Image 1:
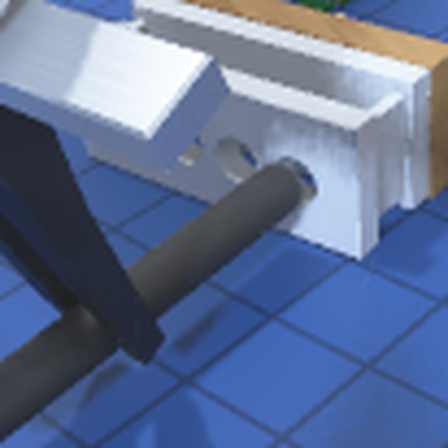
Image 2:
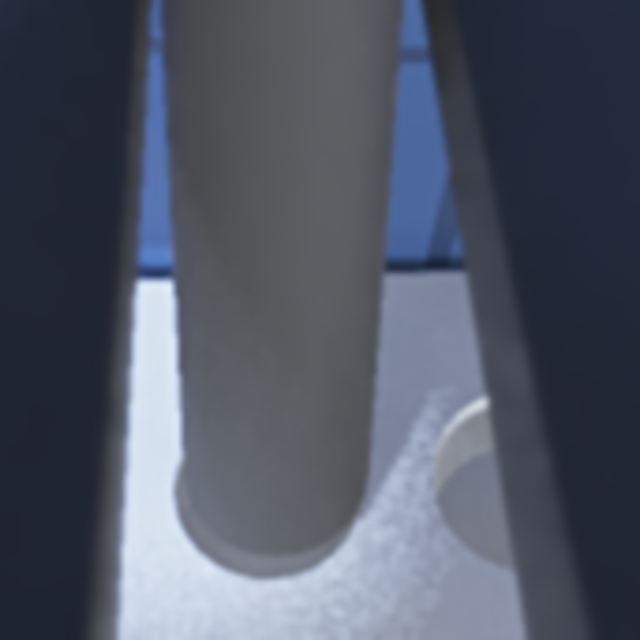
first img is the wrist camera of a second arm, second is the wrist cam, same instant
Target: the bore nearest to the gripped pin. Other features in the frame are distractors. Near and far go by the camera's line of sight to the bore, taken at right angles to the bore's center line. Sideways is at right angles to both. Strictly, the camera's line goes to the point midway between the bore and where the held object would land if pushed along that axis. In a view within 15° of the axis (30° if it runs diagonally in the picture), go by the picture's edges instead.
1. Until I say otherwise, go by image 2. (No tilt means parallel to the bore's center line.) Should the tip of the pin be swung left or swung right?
It should be swung right.
